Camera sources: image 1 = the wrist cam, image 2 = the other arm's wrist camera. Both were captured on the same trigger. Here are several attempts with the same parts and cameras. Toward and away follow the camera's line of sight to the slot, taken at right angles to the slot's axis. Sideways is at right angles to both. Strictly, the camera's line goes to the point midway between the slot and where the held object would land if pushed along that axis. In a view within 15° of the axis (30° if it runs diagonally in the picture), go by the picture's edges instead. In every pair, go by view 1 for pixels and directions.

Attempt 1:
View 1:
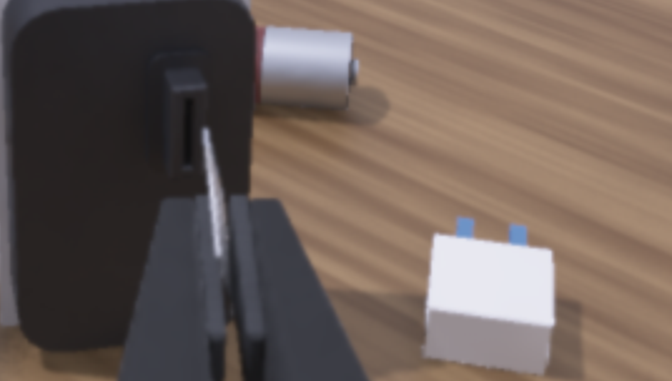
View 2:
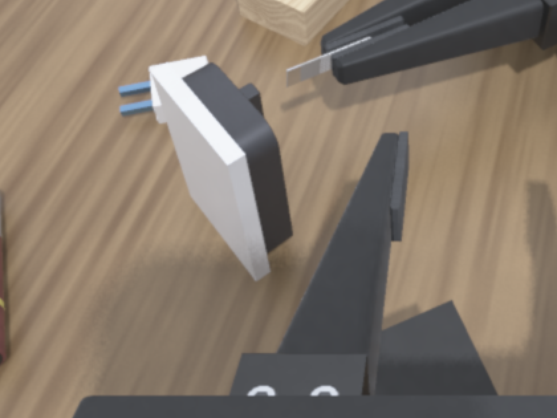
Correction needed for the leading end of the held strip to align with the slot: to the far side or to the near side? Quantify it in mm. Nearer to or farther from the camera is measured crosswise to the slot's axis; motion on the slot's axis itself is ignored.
1 mm to the far side

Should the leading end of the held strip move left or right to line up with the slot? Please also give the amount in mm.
1 mm left

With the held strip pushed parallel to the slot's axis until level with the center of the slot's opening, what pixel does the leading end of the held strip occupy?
(195, 121)

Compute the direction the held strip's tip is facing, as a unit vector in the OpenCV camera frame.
[0.00, -0.43, 0.90]

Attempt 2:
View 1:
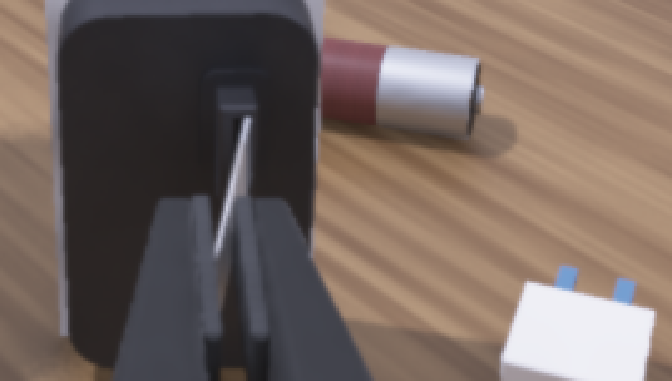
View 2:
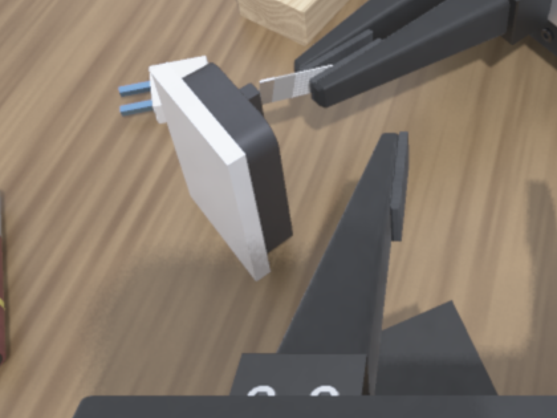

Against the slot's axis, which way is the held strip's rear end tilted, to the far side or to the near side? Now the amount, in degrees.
9.1° to the far side

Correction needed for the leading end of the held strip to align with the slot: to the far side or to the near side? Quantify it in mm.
2 mm to the far side

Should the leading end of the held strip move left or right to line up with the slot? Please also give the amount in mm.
1 mm left

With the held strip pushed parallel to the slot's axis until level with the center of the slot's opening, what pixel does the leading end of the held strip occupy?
(248, 142)

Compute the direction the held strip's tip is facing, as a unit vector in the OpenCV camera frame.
[0.22, -0.58, 0.78]

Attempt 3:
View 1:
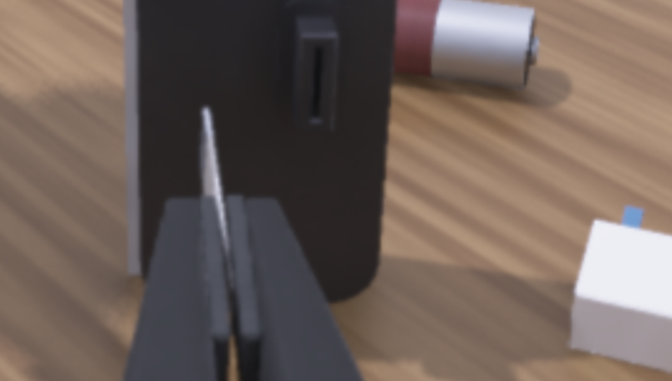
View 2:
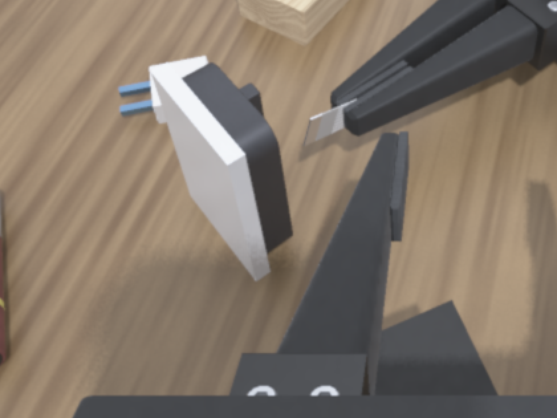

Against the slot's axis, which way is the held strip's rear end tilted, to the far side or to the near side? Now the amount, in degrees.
19.9° to the far side

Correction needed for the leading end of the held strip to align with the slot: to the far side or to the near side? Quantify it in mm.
1 mm to the near side

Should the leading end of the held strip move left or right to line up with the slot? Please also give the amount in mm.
14 mm right

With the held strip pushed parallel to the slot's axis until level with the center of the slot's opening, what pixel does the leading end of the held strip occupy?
(201, 111)

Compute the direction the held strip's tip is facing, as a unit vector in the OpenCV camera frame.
[-0.07, -0.71, 0.71]

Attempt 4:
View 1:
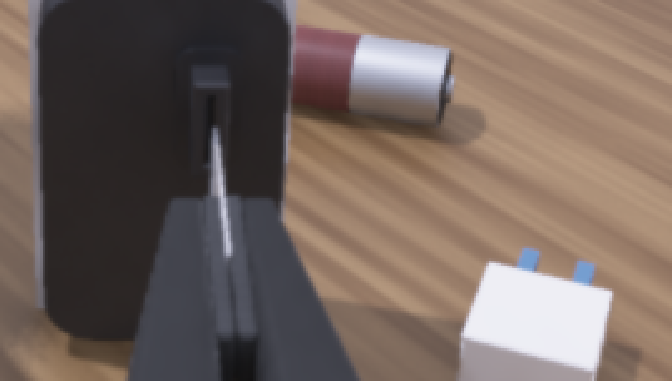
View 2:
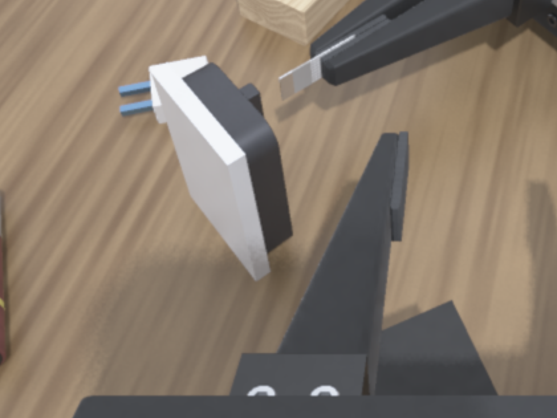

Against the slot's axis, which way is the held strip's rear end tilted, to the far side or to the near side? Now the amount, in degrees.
0.0°

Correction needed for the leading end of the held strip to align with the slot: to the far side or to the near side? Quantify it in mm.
0 mm

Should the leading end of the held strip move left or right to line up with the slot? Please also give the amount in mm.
0 mm

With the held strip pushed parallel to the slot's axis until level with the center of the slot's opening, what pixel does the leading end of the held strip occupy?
(210, 131)

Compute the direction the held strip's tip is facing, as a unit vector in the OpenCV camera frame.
[0.00, -0.43, 0.90]

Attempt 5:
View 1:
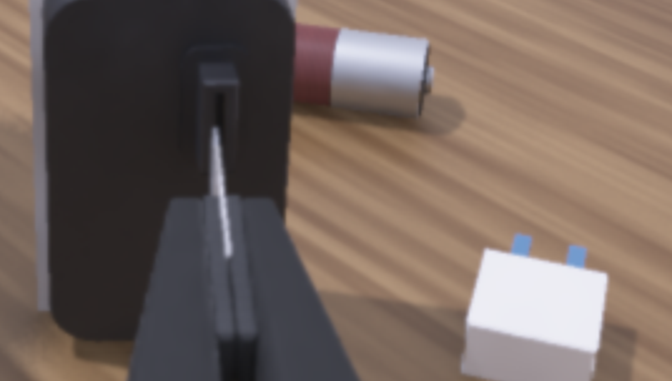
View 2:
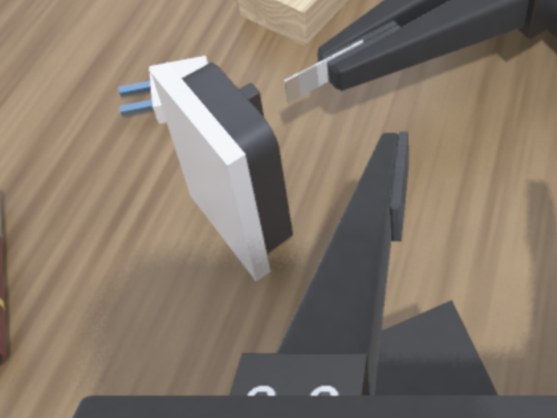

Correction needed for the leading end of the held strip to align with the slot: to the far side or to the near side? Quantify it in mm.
0 mm

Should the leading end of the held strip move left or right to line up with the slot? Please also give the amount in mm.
2 mm right

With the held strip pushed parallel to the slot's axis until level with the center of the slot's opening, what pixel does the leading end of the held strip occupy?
(206, 129)

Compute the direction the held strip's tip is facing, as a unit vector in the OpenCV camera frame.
[0.00, -0.43, 0.90]
